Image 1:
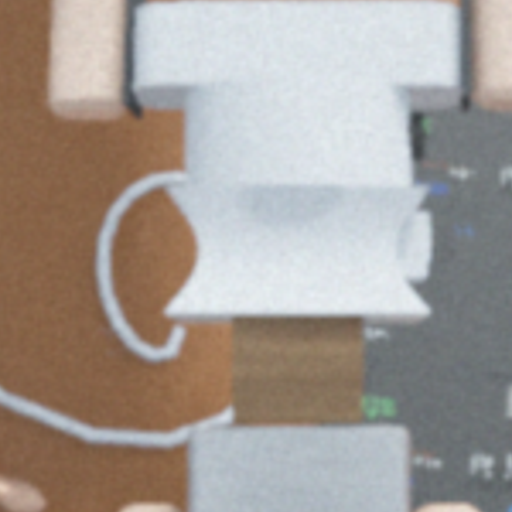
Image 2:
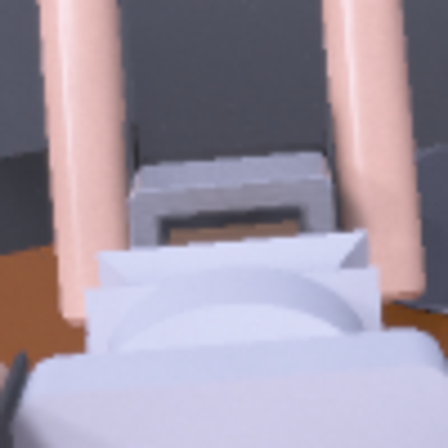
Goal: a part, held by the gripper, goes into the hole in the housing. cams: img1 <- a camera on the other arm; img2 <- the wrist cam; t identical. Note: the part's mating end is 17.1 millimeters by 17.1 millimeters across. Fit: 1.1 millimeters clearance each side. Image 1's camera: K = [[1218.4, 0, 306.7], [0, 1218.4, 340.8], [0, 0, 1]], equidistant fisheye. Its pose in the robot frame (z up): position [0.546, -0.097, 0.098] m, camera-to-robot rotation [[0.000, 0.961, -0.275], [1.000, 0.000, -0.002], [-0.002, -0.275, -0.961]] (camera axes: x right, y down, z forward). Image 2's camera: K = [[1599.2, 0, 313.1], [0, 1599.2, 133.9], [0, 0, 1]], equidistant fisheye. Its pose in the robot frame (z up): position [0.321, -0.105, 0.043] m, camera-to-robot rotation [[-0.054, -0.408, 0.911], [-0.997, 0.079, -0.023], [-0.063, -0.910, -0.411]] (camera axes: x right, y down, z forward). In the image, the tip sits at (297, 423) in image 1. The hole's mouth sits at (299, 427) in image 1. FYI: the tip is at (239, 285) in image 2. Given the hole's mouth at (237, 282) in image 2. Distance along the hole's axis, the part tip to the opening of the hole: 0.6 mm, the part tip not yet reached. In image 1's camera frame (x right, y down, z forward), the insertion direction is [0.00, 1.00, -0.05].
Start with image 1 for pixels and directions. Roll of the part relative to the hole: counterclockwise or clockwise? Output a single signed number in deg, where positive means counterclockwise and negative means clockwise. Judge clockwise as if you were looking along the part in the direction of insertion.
0.0
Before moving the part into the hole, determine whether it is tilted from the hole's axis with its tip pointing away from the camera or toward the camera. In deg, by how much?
0.0°
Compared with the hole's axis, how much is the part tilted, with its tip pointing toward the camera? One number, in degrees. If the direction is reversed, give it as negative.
0.0
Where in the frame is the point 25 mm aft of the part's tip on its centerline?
(297, 241)
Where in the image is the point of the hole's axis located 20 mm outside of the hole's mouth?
(299, 281)
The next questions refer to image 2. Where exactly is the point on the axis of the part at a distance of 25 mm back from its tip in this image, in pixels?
(238, 344)
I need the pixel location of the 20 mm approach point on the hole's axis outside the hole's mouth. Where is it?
(236, 328)
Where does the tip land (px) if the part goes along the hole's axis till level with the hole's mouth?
(239, 284)
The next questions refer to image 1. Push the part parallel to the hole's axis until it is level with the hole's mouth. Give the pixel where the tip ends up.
(297, 427)
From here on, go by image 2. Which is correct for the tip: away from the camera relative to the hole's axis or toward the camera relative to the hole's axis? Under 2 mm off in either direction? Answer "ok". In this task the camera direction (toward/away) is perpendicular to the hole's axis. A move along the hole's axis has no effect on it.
ok
